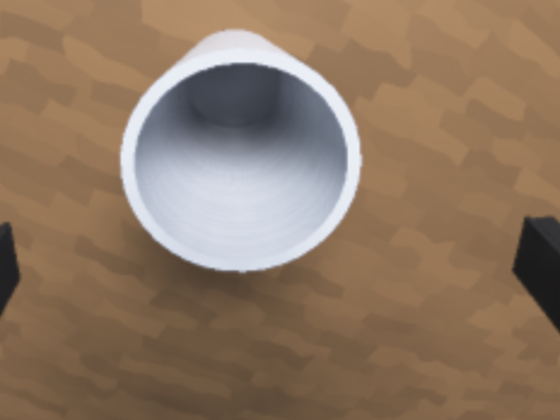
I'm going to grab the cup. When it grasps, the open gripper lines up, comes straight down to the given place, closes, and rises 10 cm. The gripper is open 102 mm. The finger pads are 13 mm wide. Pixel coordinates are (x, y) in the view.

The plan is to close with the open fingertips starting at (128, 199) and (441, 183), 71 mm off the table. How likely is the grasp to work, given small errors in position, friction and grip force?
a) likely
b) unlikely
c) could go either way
c
